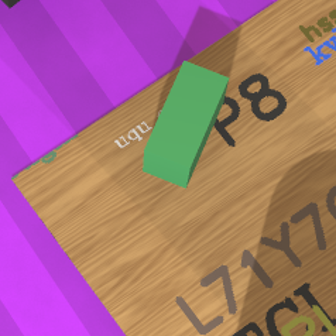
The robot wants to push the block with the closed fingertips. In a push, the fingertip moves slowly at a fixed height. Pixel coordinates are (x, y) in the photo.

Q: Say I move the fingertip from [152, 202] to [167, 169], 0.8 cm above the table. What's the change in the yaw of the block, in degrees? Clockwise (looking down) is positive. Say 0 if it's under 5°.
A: 0
